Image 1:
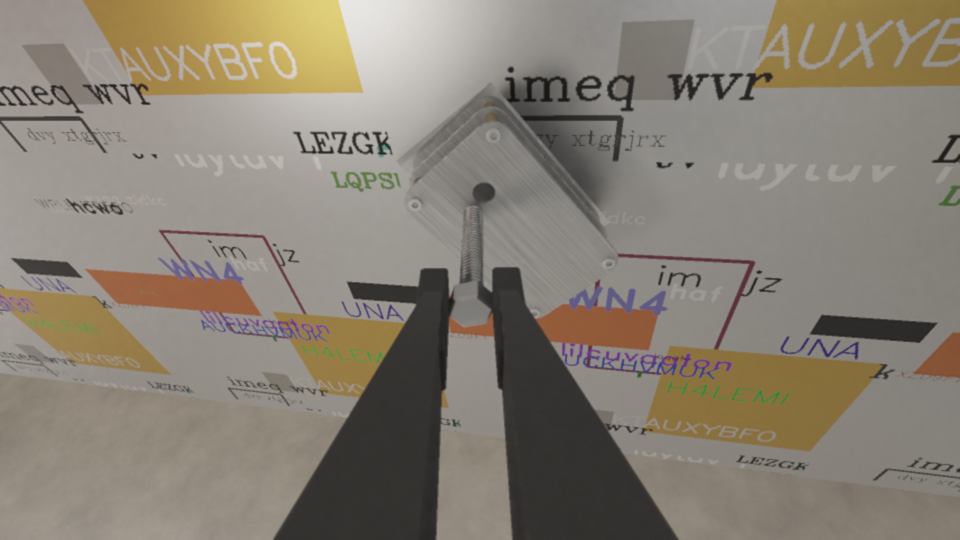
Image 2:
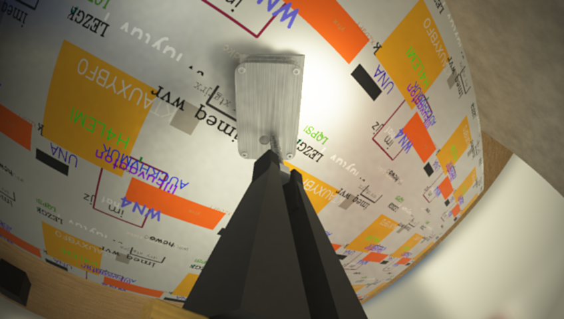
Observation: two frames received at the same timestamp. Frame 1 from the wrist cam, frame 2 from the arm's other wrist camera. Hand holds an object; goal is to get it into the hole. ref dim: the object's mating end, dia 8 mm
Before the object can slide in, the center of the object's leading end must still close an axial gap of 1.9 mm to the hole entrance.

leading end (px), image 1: [473, 213]
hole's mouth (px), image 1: [484, 193]
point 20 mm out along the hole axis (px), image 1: [485, 217]
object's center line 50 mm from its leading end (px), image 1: [470, 300]
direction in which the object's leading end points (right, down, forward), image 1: [0.00, -0.63, 0.78]
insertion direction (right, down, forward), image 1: [-0.03, -0.57, 0.82]
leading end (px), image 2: [274, 138]
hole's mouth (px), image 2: [264, 140]
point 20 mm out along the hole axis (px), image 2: [263, 152]
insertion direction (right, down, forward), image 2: [-0.03, -0.57, 0.82]
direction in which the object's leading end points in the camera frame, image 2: [-0.10, -0.53, 0.84]
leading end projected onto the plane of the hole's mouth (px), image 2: [274, 137]
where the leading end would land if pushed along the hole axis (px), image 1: [473, 211]
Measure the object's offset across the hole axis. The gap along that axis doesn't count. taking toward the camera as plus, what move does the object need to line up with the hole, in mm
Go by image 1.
+7.6 mm
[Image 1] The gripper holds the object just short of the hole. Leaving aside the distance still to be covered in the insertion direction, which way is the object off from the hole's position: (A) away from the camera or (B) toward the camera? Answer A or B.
A
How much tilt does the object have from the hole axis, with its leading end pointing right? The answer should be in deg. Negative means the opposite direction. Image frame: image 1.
1.8
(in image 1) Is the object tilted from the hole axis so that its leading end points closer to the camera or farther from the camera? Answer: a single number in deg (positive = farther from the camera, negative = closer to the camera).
-4.3
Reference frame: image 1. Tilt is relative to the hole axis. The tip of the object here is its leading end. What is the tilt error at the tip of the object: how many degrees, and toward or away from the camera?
4.3° toward the camera
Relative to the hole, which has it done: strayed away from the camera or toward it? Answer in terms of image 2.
toward
